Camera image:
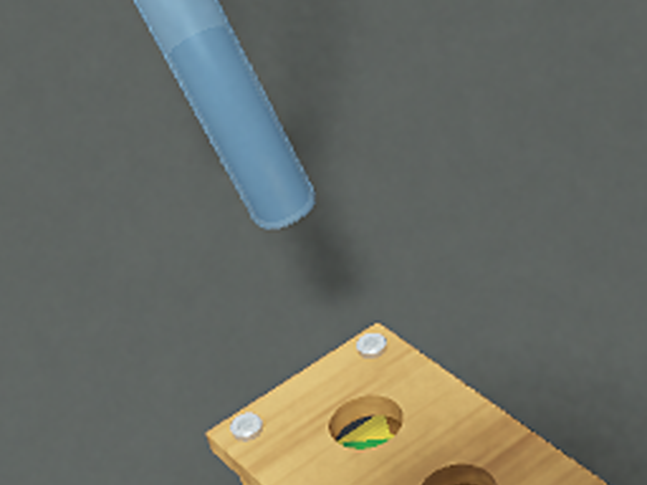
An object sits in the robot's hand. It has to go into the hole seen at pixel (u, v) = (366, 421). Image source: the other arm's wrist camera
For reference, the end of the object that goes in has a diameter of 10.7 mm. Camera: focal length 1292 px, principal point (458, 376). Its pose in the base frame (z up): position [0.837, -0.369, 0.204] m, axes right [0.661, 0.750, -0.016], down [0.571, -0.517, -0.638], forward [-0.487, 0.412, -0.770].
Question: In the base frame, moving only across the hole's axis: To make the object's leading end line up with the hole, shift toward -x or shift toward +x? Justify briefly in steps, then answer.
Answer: Move to the right ≈ 3.9 mm, along [0.45, 0.89, 0.08]
Move away from the viewer ≈ -10.9 mm, along [-0.88, 0.46, -0.15]
x: 3.9 × 0.45 + -10.9 × -0.88 = 11.3 mm
=> +x
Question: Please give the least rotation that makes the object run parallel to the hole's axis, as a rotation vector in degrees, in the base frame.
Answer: [-6, 15, -1]
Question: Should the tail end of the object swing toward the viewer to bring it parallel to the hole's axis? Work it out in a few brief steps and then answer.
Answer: If it were straight, the object would be seen about 56° from end-on
It's seen about 68° from end-on
Its tail end leans 68 - 56 = 12° away from the viewer, so its tip points toward the viewer
=> yes
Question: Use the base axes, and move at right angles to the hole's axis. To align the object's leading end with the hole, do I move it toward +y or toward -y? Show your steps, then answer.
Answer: Move to the right ≈ 3.9 mm, along [0.45, 0.89, 0.08]
Move away from the viewer ≈ -10.9 mm, along [-0.88, 0.46, -0.15]
y: 3.9 × 0.89 + -10.9 × 0.46 = -1.5 mm
=> -y
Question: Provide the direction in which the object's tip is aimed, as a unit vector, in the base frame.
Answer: [0.42, 0.10, -0.90]
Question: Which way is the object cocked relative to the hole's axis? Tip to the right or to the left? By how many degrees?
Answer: 12 degrees right
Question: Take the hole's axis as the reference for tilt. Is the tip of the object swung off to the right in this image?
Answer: Yes.
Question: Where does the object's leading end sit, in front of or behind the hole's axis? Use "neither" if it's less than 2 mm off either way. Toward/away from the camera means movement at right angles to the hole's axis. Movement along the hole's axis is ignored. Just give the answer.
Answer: behind
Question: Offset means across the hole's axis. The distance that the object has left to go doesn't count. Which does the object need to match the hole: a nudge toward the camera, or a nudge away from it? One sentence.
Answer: It needs a nudge toward the camera.
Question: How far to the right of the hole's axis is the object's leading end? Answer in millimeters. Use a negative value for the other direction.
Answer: -3.9
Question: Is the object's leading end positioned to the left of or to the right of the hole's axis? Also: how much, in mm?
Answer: 3.9 mm left
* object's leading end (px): (287, 211)
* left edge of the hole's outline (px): (329, 431)
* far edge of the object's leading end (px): (285, 200)
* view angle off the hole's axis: 46 degrees
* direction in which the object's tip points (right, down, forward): [0.37, 0.76, 0.53]
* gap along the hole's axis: 38.5 mm
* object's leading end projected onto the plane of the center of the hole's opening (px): (333, 386)
